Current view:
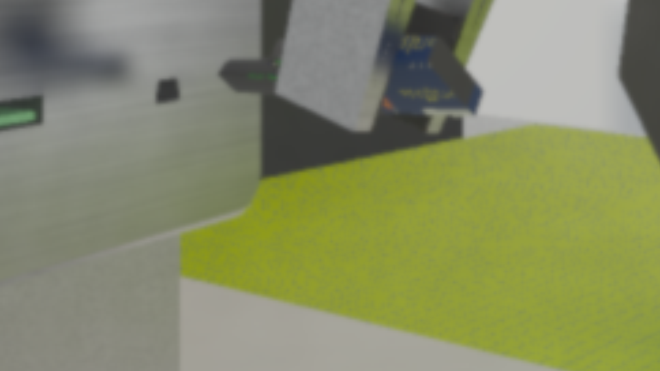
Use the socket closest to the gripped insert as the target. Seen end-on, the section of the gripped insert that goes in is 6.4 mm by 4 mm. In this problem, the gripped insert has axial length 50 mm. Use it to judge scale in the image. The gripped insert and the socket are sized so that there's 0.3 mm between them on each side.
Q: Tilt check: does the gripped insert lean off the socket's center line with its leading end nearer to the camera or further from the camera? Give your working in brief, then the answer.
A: If it were straight, the gripped insert would be seen about 51° from end-on
It's seen about 44° from end-on
Its rear end leans 51 - 44 = 7° nearer to the camera, so its leading end points further from the camera
Answer: Further
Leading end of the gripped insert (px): [228, 75]
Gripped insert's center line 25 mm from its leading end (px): [332, 75]
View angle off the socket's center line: 48 degrees
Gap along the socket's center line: 13.3 mm
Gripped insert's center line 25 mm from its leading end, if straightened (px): [342, 84]
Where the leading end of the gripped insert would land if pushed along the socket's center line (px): [174, 70]
